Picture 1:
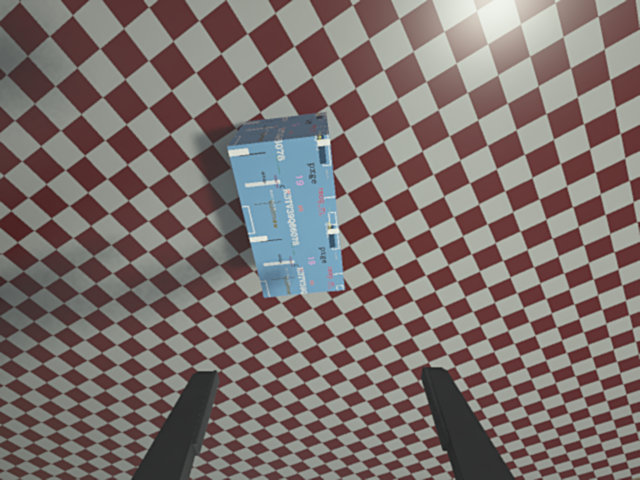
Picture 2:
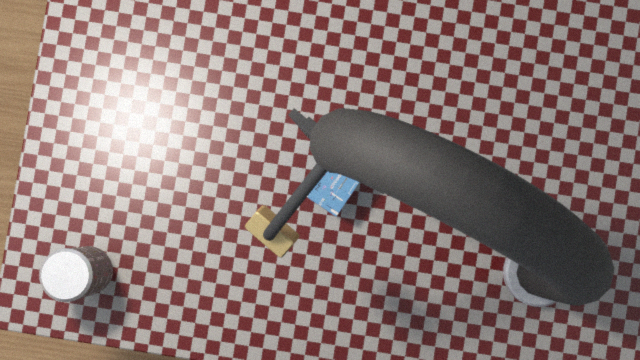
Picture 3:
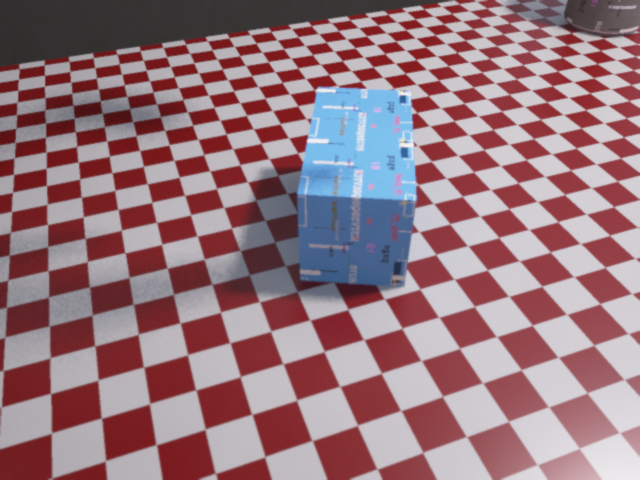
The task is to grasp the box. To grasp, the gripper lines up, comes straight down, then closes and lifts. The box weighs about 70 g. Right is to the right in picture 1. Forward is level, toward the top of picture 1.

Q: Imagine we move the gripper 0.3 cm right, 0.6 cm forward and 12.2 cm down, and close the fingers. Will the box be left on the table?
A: Yes

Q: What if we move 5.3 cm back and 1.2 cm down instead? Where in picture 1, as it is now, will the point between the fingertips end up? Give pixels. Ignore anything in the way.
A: (319, 430)

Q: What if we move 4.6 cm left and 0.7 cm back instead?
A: (190, 387)

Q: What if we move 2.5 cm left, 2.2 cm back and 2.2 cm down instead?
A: (261, 365)

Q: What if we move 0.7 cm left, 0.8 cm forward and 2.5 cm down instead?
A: (300, 309)

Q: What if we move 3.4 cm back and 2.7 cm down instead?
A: (319, 374)

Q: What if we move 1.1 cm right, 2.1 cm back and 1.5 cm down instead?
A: (345, 377)

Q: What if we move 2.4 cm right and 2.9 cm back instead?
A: (381, 423)

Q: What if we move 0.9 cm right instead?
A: (346, 373)
